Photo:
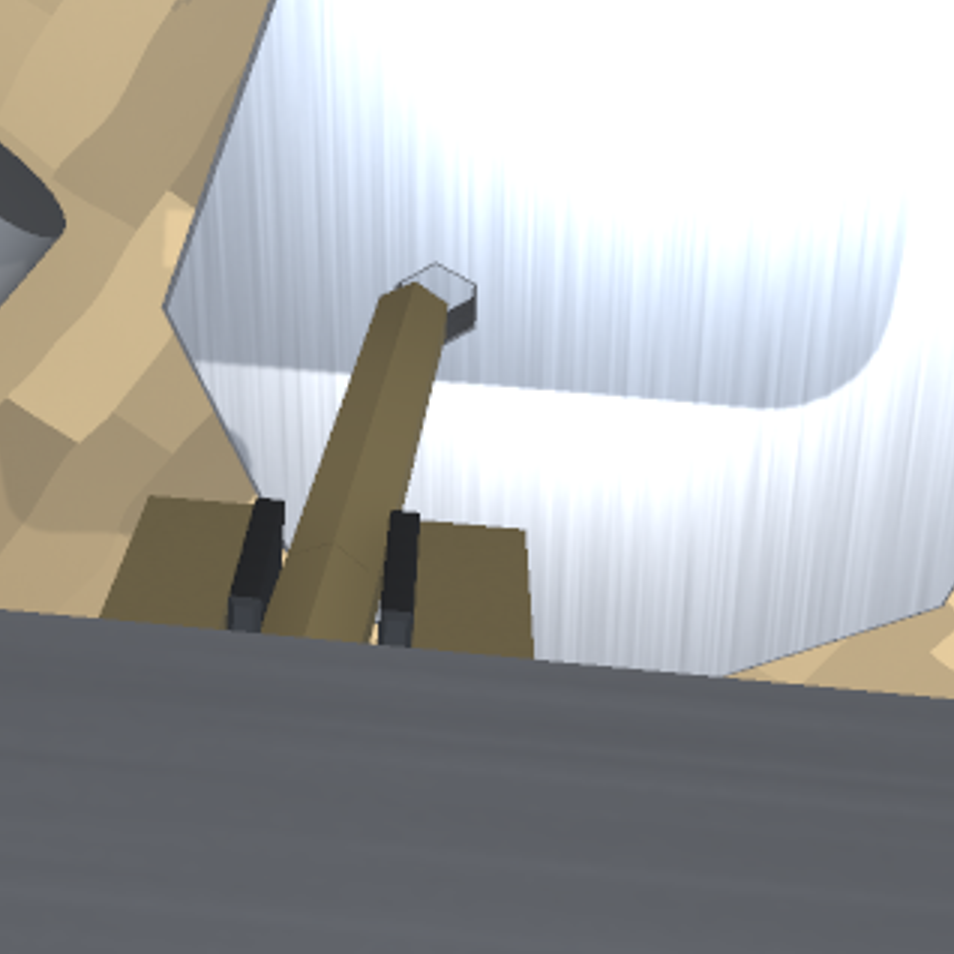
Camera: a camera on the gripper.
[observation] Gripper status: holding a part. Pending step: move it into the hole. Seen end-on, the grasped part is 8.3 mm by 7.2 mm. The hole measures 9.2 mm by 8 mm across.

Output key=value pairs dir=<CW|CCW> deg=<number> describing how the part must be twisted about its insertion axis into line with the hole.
dir=CCW deg=5
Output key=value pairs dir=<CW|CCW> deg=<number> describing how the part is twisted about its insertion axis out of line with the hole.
dir=CW deg=5
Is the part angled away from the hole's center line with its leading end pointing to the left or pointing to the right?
Right
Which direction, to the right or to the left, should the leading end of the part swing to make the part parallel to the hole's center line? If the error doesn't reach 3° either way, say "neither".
Left
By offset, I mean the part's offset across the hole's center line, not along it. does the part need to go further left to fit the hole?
no
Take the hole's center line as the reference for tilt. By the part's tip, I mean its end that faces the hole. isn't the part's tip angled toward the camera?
yes
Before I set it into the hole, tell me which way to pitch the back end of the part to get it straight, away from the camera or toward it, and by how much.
Toward the camera by 3°
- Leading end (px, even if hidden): (412, 316)
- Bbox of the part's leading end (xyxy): [382, 286, 443, 345]
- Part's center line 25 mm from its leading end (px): (382, 416)
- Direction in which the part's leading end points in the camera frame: [0.16, -0.46, 0.87]
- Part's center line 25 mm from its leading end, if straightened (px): (404, 407)
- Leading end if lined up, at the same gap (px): (435, 313)
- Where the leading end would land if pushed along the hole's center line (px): (413, 309)
